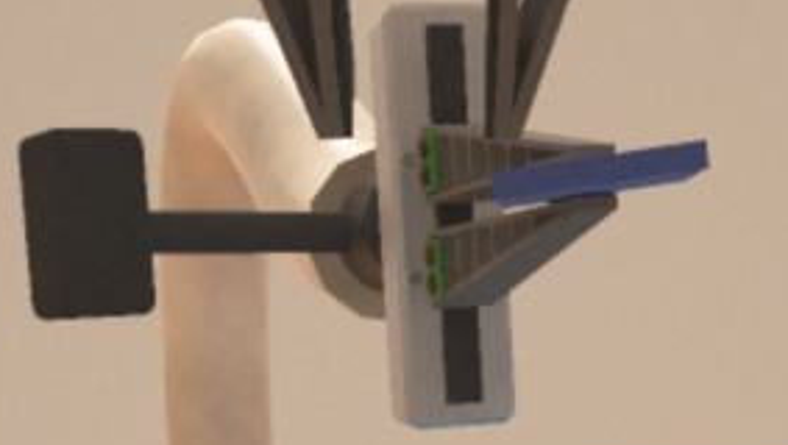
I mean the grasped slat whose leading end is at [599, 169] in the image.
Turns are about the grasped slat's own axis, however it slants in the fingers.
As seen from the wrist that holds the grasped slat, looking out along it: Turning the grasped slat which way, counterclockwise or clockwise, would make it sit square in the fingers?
Counterclockwise
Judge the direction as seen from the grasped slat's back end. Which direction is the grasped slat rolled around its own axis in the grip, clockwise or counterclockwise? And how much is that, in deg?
5° clockwise
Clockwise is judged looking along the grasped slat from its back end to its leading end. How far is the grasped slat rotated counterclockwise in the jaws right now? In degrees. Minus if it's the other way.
-5
